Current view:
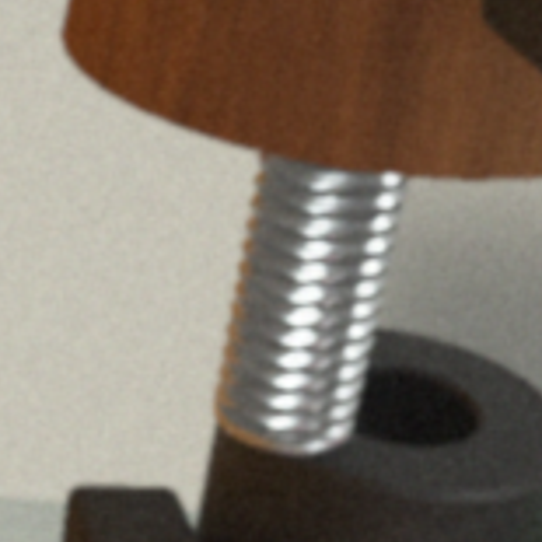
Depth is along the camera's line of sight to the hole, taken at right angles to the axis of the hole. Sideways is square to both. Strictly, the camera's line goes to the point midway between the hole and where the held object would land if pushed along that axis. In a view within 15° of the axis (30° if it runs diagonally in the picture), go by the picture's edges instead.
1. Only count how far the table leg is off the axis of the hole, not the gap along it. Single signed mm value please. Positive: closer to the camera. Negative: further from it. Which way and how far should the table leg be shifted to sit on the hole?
-5.2
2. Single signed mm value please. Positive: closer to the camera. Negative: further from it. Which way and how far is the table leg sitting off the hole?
5.2
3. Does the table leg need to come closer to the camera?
No.
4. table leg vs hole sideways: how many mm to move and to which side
6.0 mm, right
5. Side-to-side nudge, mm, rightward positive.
6.0 mm
